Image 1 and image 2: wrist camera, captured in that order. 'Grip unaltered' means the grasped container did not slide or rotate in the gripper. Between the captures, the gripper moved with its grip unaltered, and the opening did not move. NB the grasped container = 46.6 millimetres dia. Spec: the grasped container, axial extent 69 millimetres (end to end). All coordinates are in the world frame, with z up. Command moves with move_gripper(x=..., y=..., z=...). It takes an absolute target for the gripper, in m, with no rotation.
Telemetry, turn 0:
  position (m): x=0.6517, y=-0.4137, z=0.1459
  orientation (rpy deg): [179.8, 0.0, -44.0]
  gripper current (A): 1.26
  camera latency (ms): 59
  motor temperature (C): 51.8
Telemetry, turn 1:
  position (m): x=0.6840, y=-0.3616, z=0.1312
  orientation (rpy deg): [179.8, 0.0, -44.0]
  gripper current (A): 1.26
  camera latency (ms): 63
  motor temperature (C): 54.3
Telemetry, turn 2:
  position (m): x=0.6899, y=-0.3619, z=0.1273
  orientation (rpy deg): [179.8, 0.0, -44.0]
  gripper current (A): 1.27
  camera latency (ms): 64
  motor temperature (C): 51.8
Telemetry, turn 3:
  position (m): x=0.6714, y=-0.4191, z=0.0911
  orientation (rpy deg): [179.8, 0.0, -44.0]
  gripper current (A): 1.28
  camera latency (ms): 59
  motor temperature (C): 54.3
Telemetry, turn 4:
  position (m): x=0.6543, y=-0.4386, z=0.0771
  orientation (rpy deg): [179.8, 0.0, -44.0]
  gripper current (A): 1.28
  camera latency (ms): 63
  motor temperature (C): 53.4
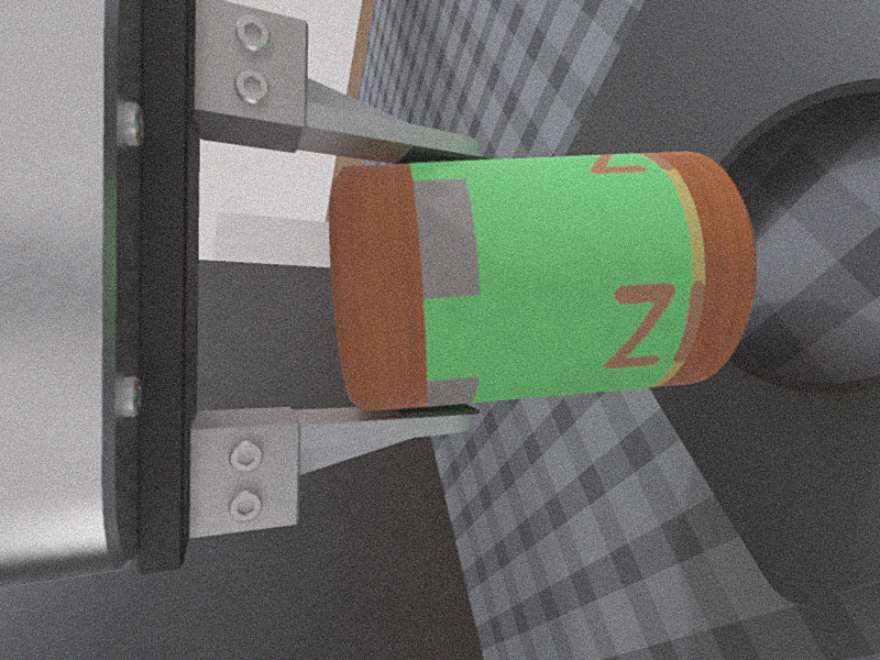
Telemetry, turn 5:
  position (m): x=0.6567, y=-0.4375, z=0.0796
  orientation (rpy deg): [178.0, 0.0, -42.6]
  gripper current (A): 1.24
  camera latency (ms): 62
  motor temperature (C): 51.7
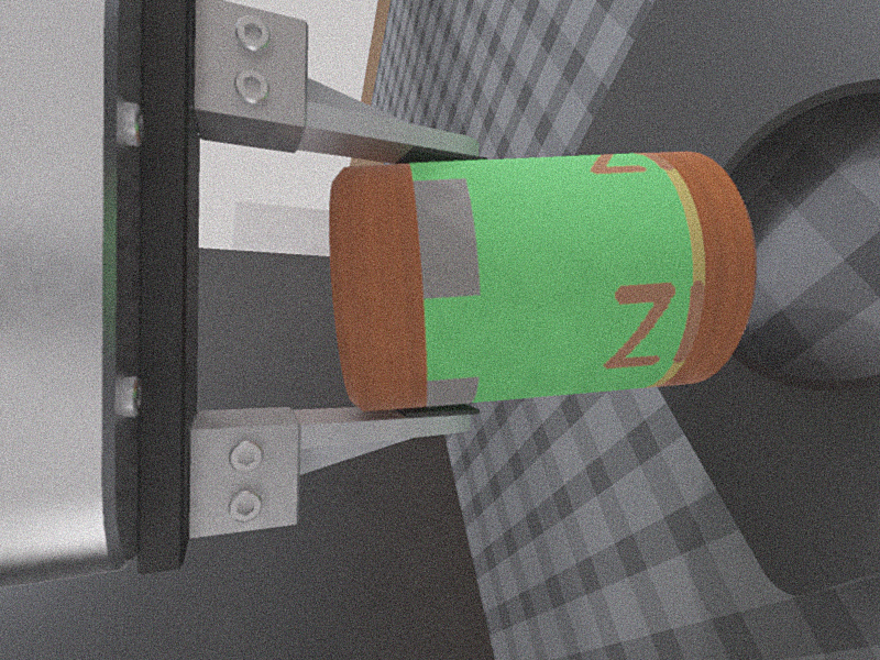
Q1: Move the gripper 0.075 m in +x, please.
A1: move_gripper(x=0.7317, y=-0.4375, z=0.0796)
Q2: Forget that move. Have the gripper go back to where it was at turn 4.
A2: move_gripper(x=0.6543, y=-0.4386, z=0.0771)
